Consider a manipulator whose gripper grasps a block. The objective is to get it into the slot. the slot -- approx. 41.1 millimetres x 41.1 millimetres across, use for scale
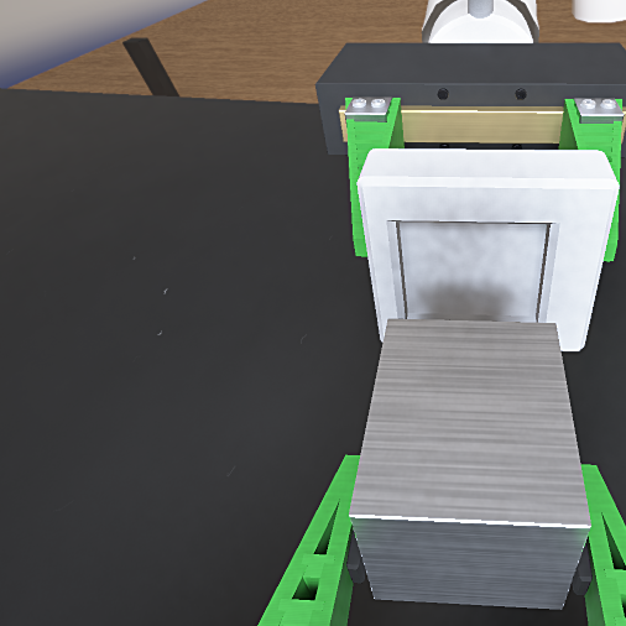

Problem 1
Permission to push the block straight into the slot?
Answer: Yes. It's lined up and straight, so guide it straight in.
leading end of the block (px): (470, 371)
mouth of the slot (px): (471, 284)
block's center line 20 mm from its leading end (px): (469, 458)
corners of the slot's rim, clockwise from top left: (394, 226), (551, 229), (537, 333), (405, 329)
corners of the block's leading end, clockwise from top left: (387, 317), (555, 322), (540, 417), (400, 412)
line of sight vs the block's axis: 55°
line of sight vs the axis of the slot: 45°
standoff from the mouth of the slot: 28.6 mm
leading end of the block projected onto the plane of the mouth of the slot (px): (471, 284)
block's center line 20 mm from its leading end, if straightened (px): (469, 458)
